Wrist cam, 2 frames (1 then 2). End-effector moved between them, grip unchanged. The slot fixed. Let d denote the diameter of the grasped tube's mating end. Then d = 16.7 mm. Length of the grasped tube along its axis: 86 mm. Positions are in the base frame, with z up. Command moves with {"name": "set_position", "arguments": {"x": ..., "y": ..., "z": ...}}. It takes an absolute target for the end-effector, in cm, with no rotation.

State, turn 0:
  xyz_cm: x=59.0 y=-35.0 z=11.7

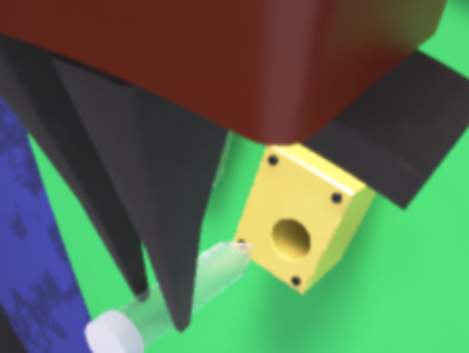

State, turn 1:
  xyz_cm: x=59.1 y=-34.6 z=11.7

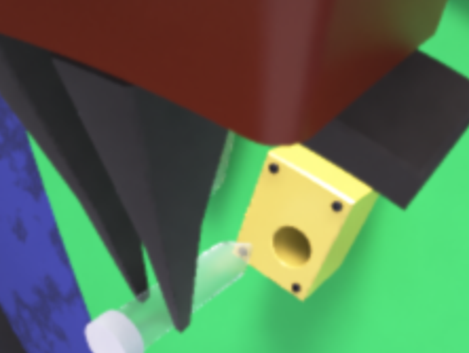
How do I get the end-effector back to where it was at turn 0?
{"name": "set_position", "arguments": {"x": 59.0, "y": -35.0, "z": 11.7}}
